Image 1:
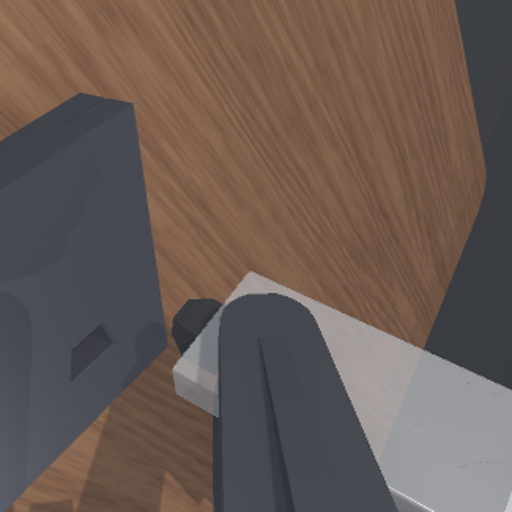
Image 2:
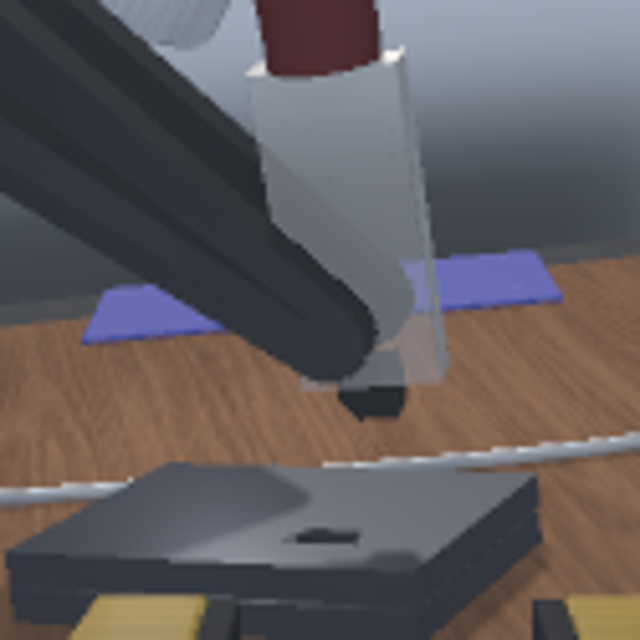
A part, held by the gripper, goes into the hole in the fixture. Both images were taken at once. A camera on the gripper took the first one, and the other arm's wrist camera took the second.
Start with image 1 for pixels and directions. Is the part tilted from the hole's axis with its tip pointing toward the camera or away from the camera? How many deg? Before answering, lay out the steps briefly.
If it were straight, the part would be seen about 60° from end-on
It's seen about 67° from end-on
Its rear end leans 67 - 60 = 7° away from the camera, so its tip points toward the camera
Answer: Toward, 7 degrees
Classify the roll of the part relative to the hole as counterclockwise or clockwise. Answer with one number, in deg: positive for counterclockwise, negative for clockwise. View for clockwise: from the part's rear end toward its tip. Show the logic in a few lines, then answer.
Across its tip, its midline runs from (170, 328) to (192, 300)
Matched to the hole, that would run from (170, 325) to (192, 303)
So it's rolled about 11° counterclockwise
Answer: +11
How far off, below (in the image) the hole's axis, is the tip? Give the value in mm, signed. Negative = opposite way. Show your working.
Tip at (181, 314), hole at (91, 350)
Gap along the axis ≈ 14.1 mm
Pushed straight in, it lands at (103, 284)
Its miss has a component of 65.7 px up in the image
Scale that way ≈ 6.82 px/mm
Offset = 65.7 / 6.82 = 9.6 mm
Answer: -9.6
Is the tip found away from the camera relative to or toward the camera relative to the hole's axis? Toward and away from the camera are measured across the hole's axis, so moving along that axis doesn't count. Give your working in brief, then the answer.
Image 1: tip at (181, 314), hole at (91, 350)
Image 2: tip at (380, 415), hole at (327, 536)
Let g be the gap along the axis, d the offset away from image 1's camera, and s the offset downward in image 1
s ≈ -9.6 mm
In image 1 it looks 9.3 mm out along the axis: 0.82 g + 0.57 d + 0.03 s = 9.3
In image 2 it looks 15.2 mm out along the axis: 0.96 g - 0.27 d - 0.07 s = 15.2
Solving: g = 14.1 mm, d = -3.5 mm
Answer: Toward
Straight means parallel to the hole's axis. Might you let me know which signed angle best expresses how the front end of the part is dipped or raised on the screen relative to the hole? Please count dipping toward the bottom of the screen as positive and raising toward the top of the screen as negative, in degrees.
-6°
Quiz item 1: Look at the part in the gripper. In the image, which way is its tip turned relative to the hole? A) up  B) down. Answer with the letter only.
A
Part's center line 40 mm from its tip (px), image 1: (477, 465)
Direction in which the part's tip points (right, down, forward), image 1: [-0.79, -0.37, 0.49]
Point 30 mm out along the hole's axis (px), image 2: (305, 310)
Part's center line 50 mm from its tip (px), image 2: (320, 34)
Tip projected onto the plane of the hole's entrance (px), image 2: (389, 518)
